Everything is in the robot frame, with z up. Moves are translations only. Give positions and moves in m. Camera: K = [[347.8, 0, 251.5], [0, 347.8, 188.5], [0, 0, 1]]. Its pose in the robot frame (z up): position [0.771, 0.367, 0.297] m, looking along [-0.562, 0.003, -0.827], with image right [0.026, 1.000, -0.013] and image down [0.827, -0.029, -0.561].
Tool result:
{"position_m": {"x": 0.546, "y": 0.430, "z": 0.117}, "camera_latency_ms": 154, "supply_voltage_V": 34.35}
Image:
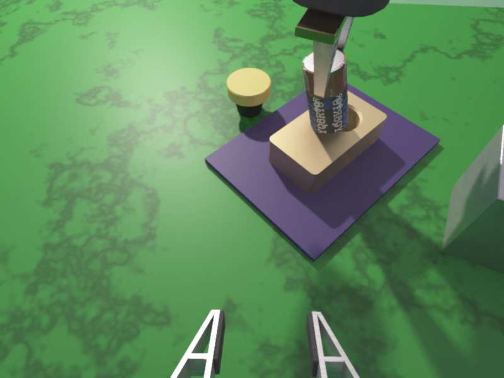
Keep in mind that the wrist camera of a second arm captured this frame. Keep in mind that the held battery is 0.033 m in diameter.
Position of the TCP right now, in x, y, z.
{"x": 0.546, "y": 0.430, "z": 0.117}
